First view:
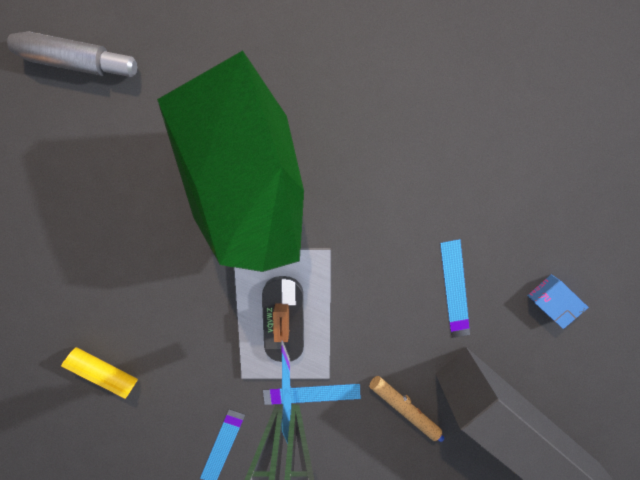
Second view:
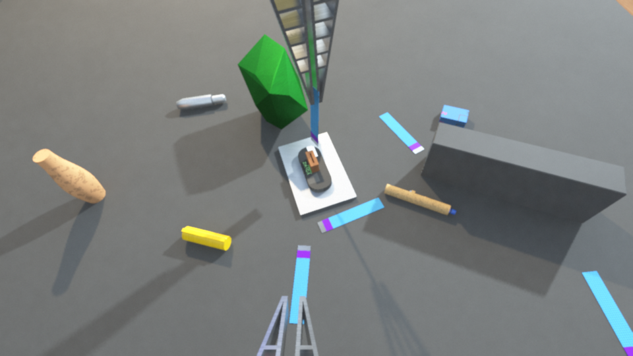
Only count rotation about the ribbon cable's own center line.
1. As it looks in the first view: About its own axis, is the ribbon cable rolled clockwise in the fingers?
no
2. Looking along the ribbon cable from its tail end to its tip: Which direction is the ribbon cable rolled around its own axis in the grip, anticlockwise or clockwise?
anticlockwise
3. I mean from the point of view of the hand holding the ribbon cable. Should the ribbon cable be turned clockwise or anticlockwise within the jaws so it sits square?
clockwise
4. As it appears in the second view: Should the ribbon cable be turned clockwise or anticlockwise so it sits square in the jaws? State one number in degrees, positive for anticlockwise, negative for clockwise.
-17
